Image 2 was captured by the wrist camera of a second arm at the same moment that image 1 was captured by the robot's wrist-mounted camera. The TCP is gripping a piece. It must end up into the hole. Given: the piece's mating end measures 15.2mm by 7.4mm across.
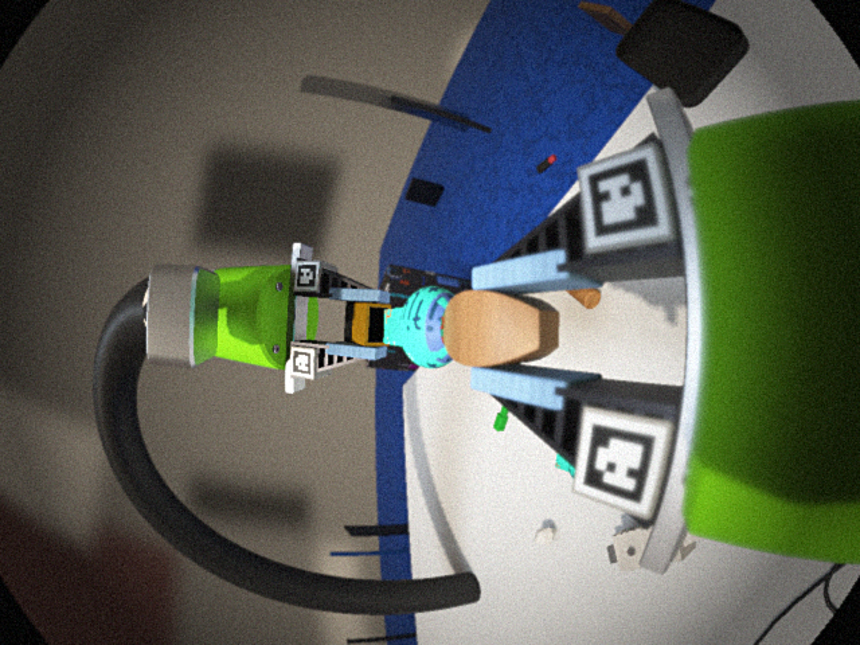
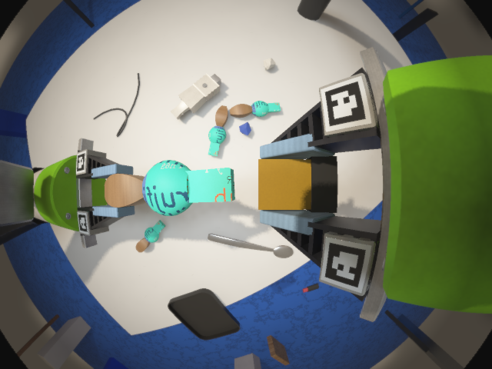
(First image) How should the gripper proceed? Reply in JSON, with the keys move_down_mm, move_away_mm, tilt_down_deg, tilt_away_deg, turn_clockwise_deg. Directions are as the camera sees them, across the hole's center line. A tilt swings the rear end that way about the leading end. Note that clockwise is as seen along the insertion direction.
{"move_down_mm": 0.2, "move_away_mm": -1.8, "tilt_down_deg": 3, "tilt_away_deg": 0, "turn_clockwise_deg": 1}
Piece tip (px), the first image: [391, 326]
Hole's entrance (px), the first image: [377, 324]
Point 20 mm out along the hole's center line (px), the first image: [394, 327]
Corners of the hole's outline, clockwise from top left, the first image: [370, 307], [387, 308], [385, 342], [368, 342]
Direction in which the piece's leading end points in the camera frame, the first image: [-0.52, 0.00, 0.85]
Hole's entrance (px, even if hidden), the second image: [259, 184]
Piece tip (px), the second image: [232, 184]
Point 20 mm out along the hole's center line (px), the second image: [215, 184]
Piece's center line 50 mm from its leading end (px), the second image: [147, 189]
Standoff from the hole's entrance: 12.3 mm
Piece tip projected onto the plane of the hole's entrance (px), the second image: [259, 184]
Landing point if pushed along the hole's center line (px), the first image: [381, 325]
